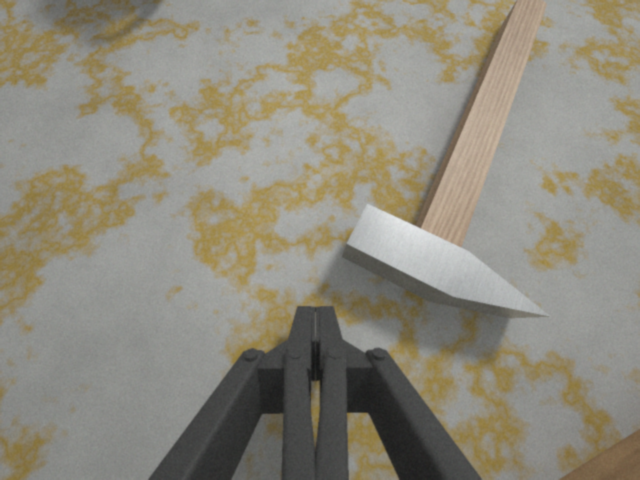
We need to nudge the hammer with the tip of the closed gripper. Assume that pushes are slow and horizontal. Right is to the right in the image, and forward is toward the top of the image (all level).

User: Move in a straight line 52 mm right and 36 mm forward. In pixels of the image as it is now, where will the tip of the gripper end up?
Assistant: (413, 253)

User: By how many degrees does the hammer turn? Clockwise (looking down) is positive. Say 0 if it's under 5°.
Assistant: 0

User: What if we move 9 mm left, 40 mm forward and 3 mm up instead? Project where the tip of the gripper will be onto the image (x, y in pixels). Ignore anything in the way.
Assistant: (297, 243)

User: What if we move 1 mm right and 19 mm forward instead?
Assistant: (317, 284)
